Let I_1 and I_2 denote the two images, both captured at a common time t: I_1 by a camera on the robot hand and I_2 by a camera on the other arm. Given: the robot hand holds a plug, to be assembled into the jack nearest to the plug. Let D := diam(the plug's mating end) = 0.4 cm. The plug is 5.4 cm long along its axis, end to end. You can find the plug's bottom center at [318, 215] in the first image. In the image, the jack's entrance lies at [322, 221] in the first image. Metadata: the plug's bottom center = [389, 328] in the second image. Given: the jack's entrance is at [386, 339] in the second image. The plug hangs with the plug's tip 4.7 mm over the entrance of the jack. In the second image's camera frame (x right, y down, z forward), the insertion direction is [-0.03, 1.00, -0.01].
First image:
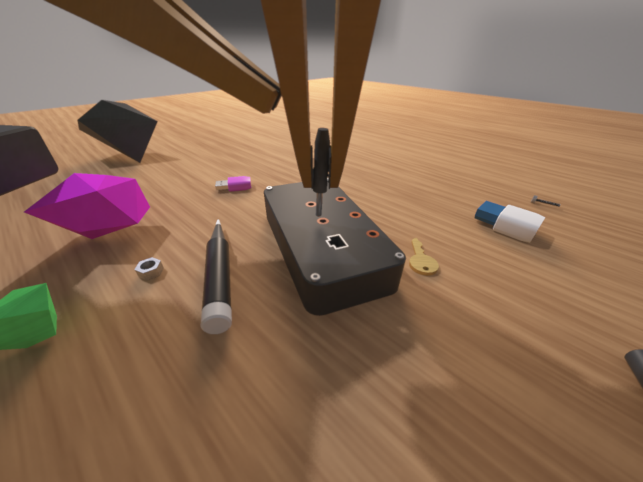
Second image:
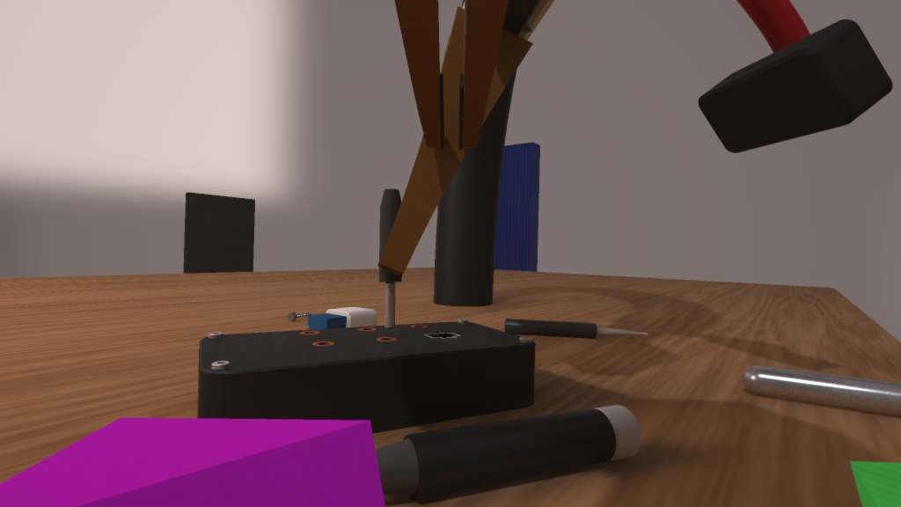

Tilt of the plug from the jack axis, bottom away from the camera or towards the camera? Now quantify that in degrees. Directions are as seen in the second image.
towards, 2°
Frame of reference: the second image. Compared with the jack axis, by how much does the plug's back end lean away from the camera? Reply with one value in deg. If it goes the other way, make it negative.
2
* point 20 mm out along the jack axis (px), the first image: [323, 193]
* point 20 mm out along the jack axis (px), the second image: [388, 288]
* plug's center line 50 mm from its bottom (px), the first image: [322, 136]
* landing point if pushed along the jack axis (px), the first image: [318, 221]
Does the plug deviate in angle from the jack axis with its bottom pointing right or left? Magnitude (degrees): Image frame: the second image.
right, 1°
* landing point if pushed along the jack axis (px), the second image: [389, 340]
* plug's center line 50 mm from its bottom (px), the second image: [391, 199]
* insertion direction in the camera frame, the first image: [-0.01, 0.80, 0.61]
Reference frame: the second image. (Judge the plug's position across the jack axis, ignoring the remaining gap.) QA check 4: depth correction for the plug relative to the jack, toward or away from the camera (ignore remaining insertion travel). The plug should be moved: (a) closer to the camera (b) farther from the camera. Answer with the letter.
b
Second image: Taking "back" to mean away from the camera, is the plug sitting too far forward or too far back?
too far forward
